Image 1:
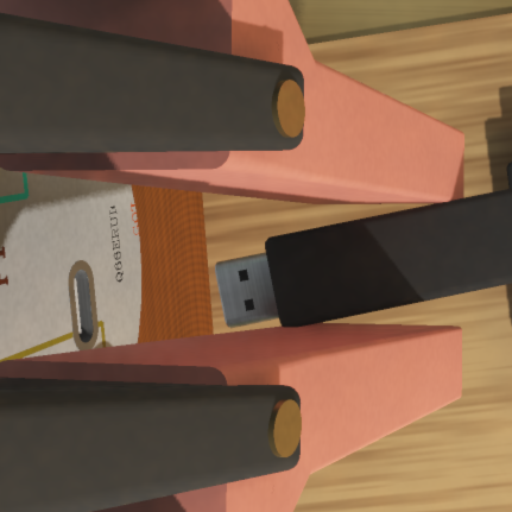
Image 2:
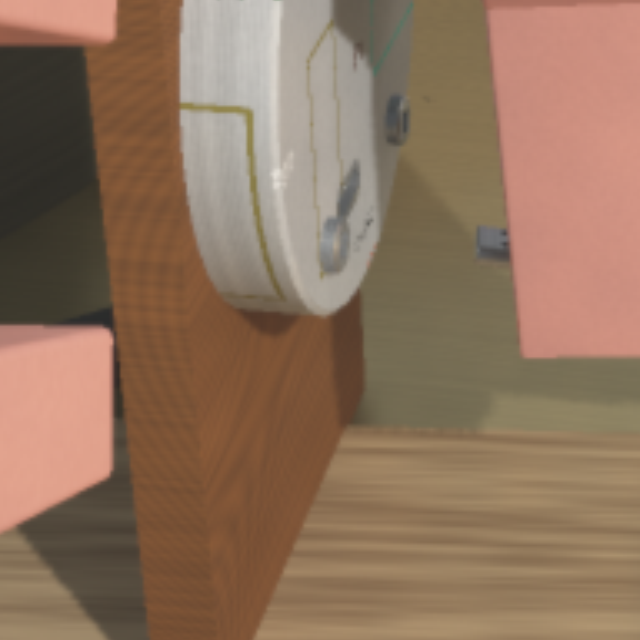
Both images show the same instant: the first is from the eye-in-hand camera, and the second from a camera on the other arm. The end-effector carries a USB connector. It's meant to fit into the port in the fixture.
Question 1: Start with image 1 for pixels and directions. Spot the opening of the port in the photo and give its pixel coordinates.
[83, 306]
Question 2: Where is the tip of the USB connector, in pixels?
[222, 295]
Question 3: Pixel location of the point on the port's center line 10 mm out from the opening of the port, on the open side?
[163, 306]
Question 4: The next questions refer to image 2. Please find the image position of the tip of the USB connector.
[476, 244]
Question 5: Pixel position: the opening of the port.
[348, 193]
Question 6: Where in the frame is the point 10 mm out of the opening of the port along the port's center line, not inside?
[434, 200]
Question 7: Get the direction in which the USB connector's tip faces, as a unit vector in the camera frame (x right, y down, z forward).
[-0.99, -0.14, -0.03]
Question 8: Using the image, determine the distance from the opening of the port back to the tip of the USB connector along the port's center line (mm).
14.7
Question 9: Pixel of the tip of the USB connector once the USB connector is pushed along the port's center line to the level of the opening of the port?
[350, 234]
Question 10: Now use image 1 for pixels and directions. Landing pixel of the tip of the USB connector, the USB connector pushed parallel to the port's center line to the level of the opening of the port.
[108, 296]
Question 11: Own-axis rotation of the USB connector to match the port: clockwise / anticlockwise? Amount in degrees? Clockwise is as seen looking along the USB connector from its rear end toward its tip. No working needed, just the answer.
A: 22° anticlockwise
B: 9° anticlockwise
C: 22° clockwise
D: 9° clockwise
B
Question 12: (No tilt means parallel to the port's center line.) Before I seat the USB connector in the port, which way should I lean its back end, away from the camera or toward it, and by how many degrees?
Toward the camera, by 8 degrees.
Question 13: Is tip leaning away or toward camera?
toward
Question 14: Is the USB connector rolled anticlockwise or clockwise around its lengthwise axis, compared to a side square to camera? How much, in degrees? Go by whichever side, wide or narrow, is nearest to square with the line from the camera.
3° clockwise
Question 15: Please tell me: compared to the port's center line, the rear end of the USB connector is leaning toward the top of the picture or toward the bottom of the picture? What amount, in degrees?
11° up
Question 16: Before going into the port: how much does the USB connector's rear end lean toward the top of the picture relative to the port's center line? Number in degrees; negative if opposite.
11
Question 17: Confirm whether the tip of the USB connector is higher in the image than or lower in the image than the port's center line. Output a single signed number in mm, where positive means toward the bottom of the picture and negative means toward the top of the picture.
-1.2
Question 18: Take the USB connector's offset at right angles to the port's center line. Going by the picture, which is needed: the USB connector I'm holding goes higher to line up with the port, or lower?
lower
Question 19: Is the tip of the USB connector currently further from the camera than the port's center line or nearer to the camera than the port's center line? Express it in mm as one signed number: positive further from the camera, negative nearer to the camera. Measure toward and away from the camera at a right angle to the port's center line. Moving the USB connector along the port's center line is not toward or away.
5.4
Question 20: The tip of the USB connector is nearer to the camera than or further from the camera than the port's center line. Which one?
Further
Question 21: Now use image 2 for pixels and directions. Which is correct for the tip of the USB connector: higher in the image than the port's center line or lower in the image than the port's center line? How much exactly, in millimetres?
4.7 mm lower
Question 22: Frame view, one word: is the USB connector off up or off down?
down
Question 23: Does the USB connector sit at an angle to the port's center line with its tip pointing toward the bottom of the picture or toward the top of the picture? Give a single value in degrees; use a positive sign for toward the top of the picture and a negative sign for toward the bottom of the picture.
4
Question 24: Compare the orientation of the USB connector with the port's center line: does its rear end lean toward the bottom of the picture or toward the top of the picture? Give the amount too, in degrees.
4° down
